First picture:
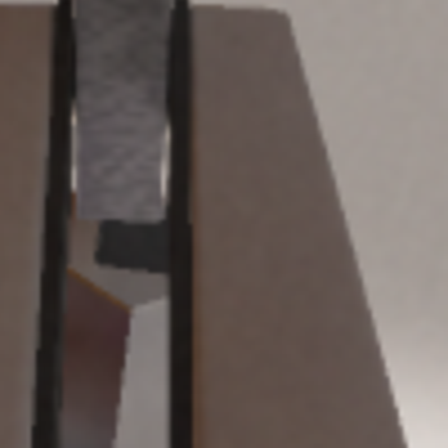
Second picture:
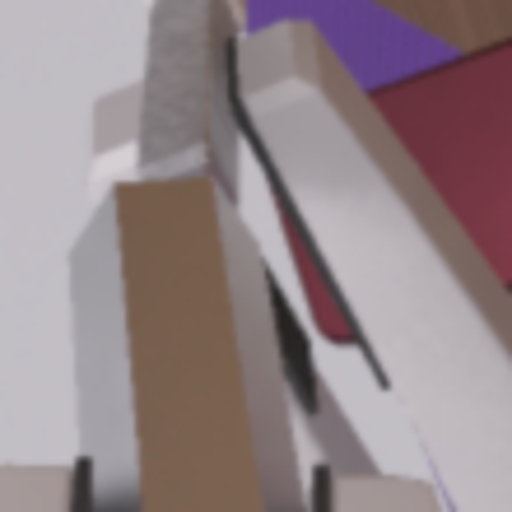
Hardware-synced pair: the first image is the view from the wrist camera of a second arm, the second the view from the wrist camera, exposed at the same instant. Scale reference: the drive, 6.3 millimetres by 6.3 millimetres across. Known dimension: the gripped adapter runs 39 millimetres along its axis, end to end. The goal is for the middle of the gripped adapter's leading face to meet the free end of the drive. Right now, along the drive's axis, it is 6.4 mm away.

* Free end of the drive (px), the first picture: (120, 191)
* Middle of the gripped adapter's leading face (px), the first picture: (141, 235)
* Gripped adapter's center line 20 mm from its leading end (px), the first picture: (123, 379)
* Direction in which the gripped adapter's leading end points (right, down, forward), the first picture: [0.06, -0.68, -0.73]
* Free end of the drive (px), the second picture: (187, 196)
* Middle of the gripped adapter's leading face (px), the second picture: (164, 246)
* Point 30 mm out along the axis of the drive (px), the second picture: (175, 429)
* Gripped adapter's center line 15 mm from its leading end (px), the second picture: (178, 373)
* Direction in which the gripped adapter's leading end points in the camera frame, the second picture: [-0.08, -0.68, 0.73]
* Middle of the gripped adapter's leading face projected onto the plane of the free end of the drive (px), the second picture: (167, 202)
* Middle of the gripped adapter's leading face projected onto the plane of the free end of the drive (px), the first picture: (143, 191)

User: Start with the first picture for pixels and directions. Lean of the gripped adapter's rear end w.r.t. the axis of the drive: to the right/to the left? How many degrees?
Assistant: 3° left

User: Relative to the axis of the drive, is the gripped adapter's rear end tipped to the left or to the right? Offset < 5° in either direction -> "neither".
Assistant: neither

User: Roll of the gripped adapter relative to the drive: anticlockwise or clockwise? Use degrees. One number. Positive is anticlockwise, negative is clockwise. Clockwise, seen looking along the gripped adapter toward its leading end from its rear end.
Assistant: 6

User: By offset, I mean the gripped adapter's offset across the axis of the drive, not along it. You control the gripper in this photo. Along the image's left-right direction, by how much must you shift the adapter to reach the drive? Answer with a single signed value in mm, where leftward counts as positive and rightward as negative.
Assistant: +2 mm

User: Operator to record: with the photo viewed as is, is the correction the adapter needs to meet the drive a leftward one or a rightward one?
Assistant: Leftward

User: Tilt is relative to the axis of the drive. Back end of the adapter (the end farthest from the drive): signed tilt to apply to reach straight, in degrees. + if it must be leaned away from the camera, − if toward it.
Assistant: 6°

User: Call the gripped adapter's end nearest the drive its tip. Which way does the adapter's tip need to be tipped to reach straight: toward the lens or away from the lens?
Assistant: Toward the lens, by 6°.

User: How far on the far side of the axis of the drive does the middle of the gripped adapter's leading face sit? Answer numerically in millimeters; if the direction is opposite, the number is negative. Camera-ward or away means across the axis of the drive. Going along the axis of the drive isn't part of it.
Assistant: 0

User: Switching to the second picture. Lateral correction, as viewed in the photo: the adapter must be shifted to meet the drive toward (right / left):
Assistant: Right

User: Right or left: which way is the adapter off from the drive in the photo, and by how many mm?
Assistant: Left, 2 mm
